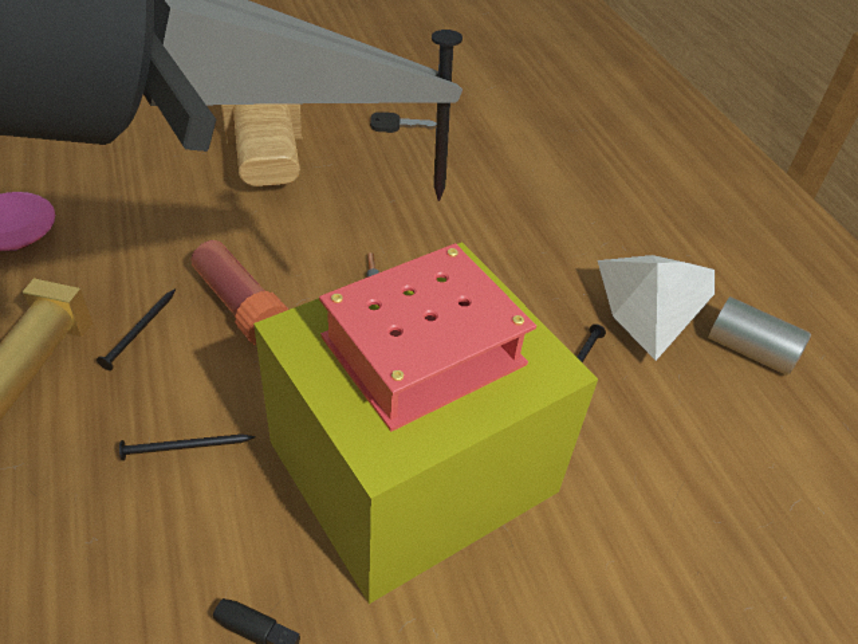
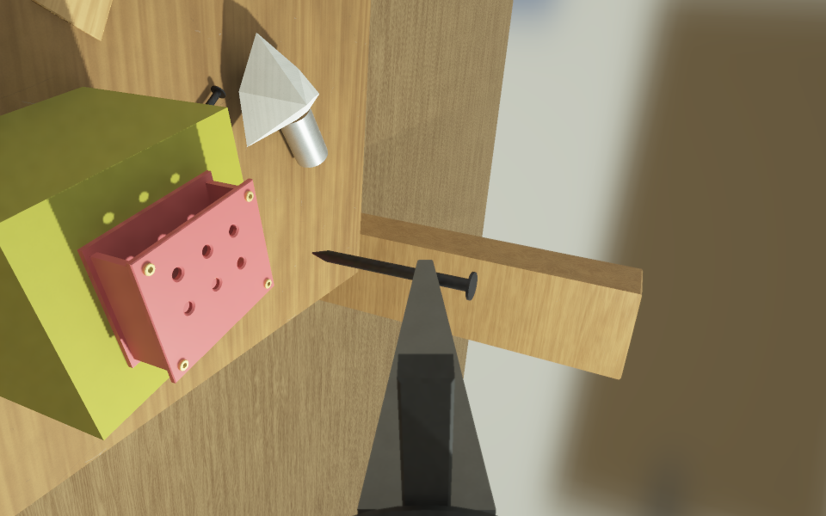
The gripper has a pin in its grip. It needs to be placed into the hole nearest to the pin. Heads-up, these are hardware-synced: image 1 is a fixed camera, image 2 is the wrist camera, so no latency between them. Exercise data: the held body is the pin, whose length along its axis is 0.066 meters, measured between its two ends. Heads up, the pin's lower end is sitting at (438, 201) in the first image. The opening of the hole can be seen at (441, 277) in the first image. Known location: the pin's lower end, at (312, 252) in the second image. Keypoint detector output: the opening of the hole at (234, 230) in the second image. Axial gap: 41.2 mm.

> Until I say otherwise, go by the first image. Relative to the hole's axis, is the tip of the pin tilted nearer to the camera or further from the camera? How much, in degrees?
1° nearer

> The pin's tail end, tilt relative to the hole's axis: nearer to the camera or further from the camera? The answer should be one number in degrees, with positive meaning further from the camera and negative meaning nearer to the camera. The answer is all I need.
+1

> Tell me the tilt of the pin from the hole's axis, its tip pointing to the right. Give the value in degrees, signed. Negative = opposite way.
+2

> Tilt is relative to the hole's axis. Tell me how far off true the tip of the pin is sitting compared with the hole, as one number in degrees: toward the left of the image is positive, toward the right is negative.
-2°

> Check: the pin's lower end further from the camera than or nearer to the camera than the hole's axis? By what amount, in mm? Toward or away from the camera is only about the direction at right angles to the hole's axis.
1.6 mm nearer

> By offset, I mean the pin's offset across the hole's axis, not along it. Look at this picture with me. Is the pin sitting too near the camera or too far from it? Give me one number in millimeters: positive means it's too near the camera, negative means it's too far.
+1.6 mm
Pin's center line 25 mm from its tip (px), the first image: (441, 144)
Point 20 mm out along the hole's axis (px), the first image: (445, 241)
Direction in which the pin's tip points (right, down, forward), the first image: [-0.03, 0.71, 0.71]
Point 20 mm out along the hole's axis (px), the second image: (273, 239)
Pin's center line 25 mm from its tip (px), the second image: (368, 264)
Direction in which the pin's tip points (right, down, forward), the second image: [-0.92, -0.18, 0.36]
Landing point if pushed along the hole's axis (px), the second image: (227, 232)
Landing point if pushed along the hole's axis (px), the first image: (431, 278)

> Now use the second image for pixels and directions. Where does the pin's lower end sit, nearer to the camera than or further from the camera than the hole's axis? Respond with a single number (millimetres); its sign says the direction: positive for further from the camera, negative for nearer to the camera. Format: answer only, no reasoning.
-4.1

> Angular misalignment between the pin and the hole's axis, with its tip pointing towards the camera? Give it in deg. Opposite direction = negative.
-2
